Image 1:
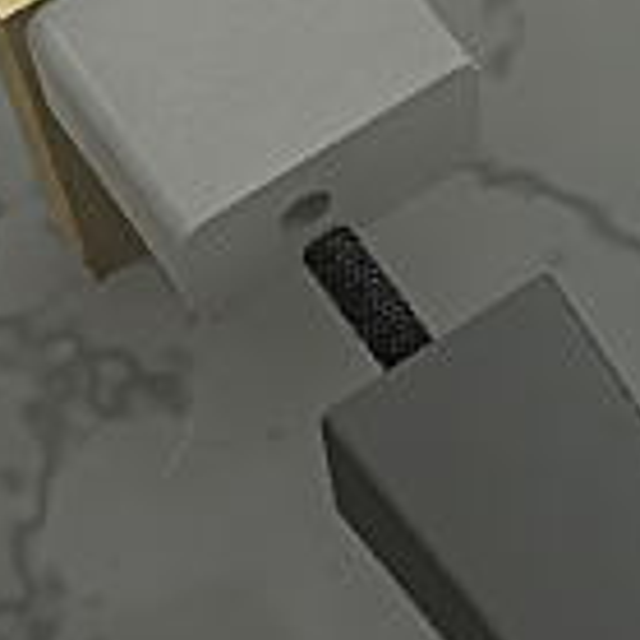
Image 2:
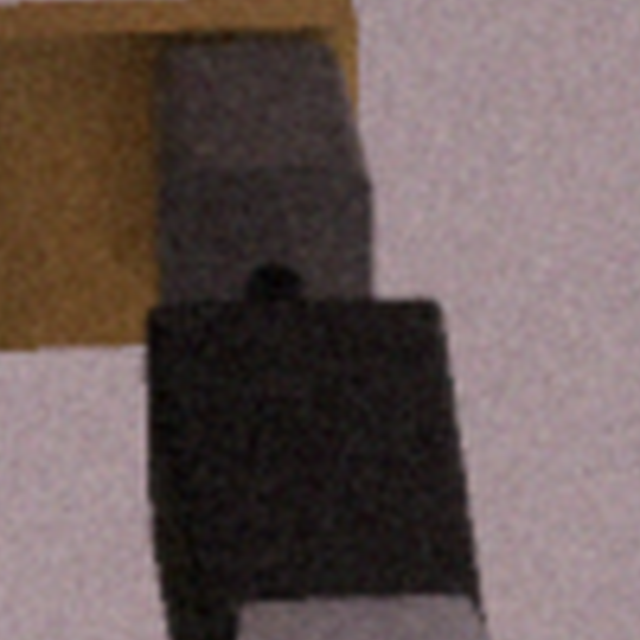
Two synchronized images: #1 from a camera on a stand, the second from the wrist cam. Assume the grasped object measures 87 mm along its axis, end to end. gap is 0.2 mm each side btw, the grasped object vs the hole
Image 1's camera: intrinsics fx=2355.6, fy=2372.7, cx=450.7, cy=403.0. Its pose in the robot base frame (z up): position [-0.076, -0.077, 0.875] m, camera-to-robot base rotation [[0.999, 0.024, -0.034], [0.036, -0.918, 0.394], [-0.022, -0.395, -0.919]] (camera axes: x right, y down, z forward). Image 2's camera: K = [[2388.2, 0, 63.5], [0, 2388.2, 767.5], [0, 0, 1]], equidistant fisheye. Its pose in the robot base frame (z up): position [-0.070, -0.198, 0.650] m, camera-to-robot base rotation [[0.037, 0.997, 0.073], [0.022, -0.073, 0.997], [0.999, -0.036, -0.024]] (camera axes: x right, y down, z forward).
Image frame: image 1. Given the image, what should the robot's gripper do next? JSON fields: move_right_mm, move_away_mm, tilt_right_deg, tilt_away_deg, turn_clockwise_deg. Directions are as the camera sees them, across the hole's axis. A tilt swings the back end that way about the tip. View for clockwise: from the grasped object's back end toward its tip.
{"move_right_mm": 0.0, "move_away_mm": -0.1, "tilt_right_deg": 0, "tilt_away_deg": 0, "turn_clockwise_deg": 0}
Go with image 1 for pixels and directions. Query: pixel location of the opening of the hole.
(304, 213)
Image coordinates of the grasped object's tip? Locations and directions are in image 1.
(325, 243)
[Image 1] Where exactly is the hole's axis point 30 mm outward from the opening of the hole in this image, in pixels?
(474, 442)
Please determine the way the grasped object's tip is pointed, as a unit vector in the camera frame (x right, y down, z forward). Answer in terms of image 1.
[-0.57, -0.75, 0.34]
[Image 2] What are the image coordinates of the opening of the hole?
(272, 292)
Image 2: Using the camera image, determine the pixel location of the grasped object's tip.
(274, 312)
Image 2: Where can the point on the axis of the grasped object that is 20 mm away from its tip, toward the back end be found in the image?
(292, 424)
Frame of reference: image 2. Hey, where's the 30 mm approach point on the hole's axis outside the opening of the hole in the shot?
(298, 462)
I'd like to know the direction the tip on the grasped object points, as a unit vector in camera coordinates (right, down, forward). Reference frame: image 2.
[-0.01, -0.65, 0.76]
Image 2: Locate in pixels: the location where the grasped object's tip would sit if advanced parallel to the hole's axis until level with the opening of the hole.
(271, 292)
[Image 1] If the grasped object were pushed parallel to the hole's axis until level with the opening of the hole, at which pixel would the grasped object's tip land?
(303, 214)
